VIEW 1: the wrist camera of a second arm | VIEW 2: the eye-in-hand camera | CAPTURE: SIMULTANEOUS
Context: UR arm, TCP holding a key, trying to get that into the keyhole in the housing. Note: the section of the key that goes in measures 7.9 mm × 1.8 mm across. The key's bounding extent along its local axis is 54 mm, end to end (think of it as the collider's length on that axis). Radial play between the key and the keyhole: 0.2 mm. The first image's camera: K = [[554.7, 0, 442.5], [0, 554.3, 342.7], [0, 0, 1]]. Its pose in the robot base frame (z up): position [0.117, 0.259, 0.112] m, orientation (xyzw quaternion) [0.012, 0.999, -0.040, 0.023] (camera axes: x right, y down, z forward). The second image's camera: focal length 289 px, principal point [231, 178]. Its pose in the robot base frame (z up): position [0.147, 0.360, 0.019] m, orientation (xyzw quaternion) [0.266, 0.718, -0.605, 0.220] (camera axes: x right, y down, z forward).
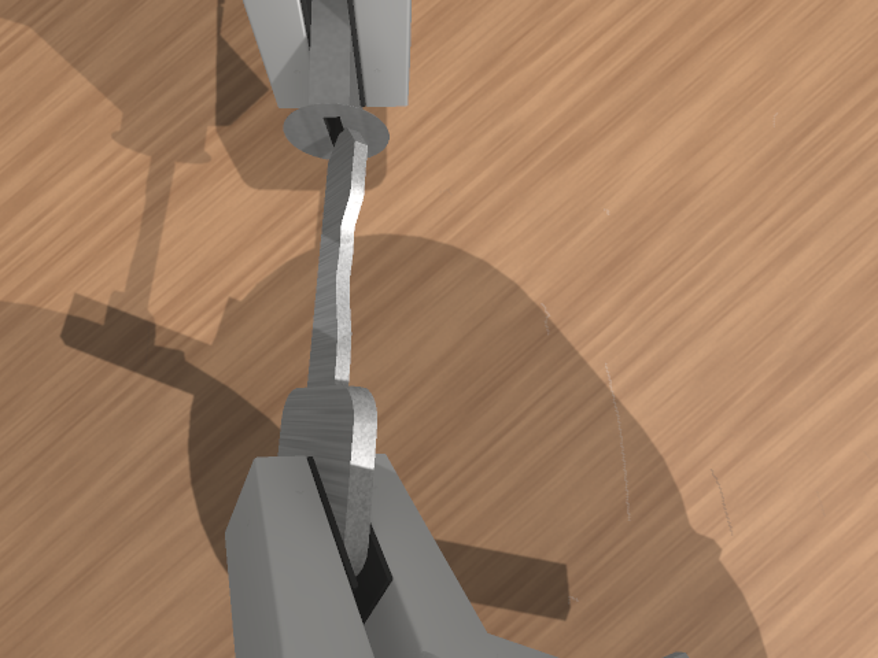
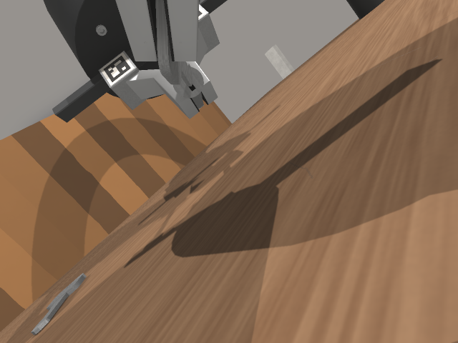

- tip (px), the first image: [349, 133]
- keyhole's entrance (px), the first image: [337, 134]
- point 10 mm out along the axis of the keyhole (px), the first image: [335, 204]
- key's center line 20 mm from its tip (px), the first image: [336, 279]
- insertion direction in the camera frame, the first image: [-0.02, -0.98, 0.18]
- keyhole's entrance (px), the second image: [188, 82]
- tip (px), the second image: [190, 78]
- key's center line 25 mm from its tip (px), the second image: [180, 62]
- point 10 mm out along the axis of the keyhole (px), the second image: [185, 75]
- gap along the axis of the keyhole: 0.3 mm
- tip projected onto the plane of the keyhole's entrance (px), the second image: [190, 78]
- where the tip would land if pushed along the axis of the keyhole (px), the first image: [349, 131]

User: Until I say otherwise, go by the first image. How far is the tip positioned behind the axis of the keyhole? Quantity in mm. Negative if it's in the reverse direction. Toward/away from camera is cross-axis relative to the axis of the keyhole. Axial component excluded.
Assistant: -1.0

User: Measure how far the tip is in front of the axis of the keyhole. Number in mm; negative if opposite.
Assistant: 1.0

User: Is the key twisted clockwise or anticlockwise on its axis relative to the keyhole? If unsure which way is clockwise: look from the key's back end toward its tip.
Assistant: clockwise

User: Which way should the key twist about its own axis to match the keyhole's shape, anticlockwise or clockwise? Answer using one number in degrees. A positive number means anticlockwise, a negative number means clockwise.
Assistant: 37

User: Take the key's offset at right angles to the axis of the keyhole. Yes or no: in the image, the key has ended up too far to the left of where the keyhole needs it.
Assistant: No

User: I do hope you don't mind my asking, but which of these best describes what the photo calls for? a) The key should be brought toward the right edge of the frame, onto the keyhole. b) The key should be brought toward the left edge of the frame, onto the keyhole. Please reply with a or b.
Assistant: b

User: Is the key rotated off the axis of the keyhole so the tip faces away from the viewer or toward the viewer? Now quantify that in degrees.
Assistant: toward, 2°

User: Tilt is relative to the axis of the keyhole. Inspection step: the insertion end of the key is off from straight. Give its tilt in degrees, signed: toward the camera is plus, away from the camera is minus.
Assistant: 2°

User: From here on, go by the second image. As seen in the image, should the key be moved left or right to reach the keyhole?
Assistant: Left

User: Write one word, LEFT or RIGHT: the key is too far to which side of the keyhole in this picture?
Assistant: RIGHT
